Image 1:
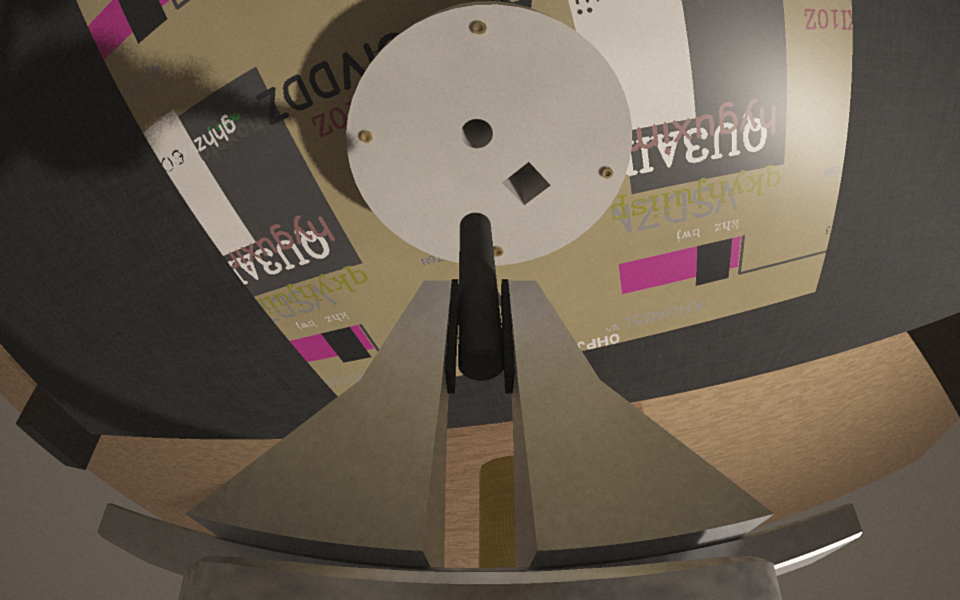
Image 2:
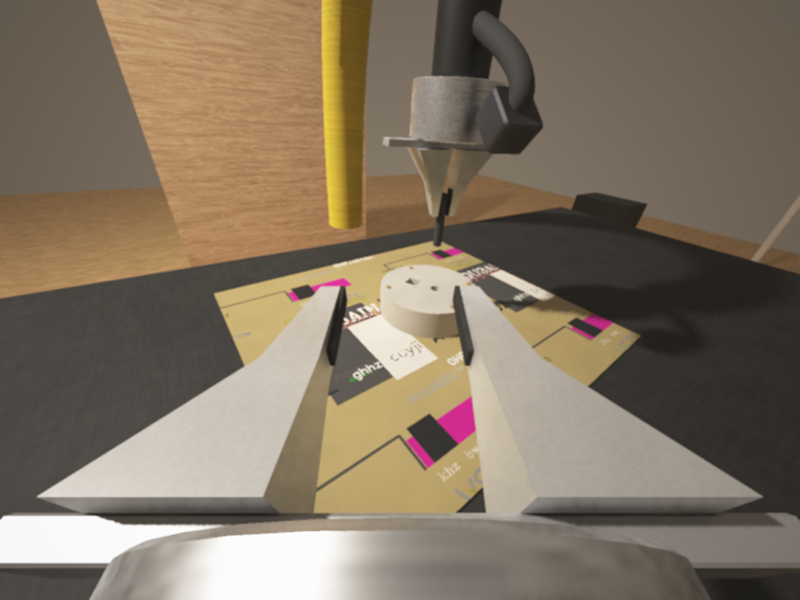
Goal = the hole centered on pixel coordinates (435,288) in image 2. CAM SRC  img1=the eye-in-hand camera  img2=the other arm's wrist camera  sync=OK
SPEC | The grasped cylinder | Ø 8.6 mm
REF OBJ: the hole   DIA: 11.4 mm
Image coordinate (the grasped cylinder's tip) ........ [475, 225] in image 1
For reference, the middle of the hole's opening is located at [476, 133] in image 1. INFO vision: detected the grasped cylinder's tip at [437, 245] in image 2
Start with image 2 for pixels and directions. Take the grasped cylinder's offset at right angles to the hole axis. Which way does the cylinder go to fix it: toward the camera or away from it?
Toward the camera, 9.0 mm.

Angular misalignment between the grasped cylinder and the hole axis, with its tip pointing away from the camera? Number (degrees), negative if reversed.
3

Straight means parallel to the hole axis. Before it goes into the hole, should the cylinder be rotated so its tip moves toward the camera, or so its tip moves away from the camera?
It should be rotated so its tip moves toward the camera.
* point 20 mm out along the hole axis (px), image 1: [476, 155]
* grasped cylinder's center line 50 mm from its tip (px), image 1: [481, 362]
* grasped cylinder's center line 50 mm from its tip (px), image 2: [443, 195]
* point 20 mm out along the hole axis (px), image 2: [438, 271]
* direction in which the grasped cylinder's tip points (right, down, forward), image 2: [-0.04, 0.81, 0.58]
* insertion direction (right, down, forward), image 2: [-0.06, 0.84, 0.53]
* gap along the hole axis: 44.9 mm
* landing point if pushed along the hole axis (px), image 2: [431, 283]
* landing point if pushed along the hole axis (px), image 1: [476, 159]
